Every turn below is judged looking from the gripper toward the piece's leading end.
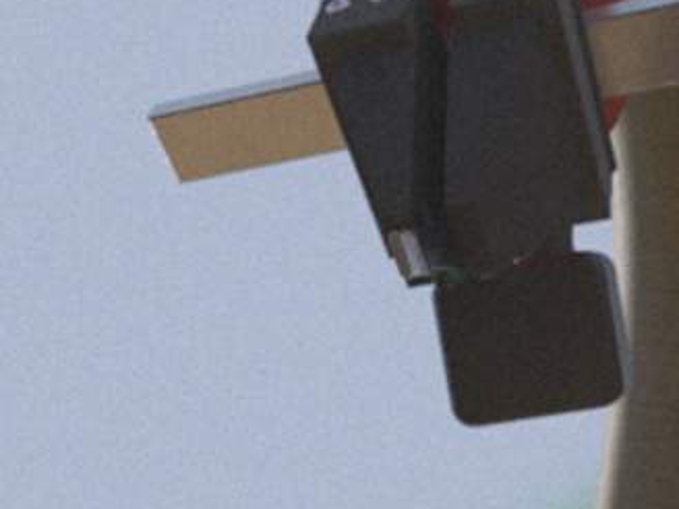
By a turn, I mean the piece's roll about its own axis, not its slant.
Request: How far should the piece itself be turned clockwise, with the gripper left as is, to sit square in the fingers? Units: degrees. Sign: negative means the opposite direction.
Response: -10
